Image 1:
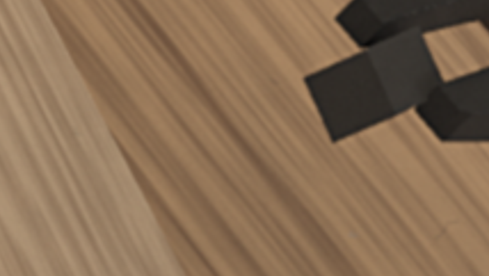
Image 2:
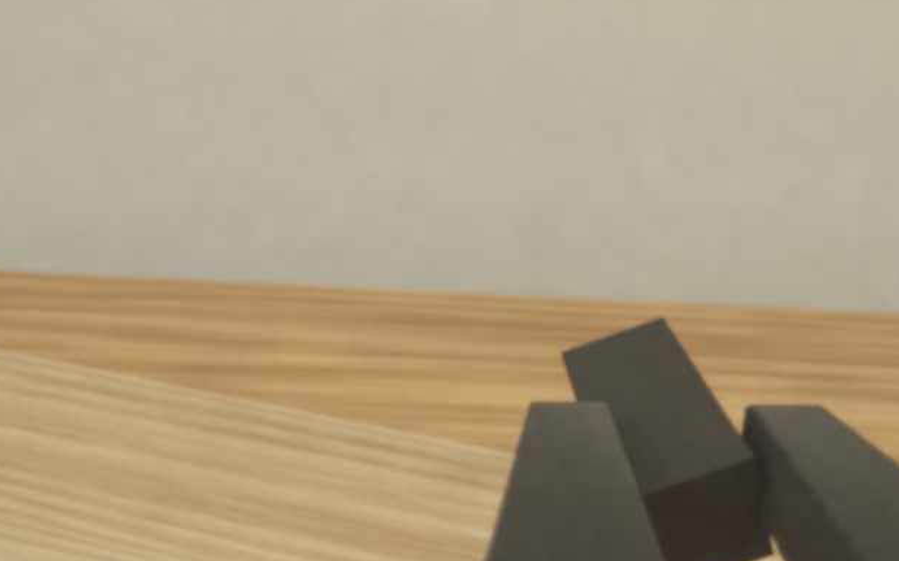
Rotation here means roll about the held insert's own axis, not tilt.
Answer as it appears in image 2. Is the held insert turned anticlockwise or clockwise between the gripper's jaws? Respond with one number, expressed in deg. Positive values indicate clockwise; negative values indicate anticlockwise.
-19

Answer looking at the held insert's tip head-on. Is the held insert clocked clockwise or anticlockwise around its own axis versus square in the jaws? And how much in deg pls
Clockwise, 19°

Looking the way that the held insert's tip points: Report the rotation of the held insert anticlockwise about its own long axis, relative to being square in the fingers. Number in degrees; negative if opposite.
19

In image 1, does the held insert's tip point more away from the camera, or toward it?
Toward
